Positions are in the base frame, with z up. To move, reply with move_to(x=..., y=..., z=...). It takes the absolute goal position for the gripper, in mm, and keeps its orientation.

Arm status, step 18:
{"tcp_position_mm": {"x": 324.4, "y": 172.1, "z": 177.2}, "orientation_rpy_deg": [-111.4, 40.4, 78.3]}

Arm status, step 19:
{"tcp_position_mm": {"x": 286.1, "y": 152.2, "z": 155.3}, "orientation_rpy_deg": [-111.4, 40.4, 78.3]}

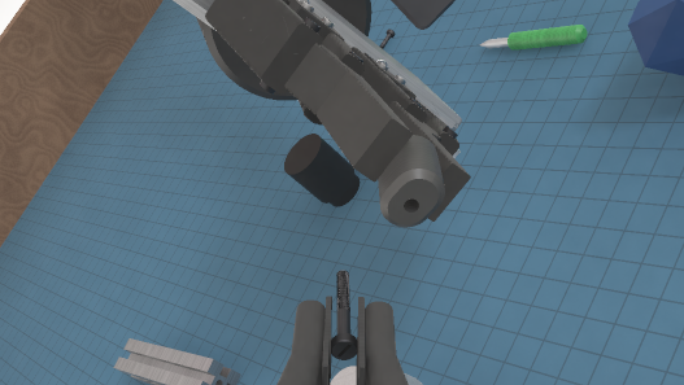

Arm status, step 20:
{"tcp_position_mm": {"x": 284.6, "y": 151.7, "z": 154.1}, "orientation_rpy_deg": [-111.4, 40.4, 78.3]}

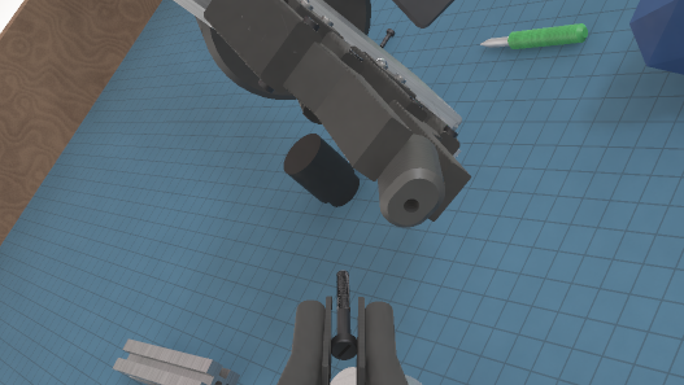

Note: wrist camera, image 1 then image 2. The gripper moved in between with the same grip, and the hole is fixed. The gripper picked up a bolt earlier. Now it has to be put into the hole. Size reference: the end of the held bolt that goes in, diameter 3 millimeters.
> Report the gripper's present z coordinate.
154.1
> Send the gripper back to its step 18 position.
move_to(x=324.4, y=172.1, z=177.2)
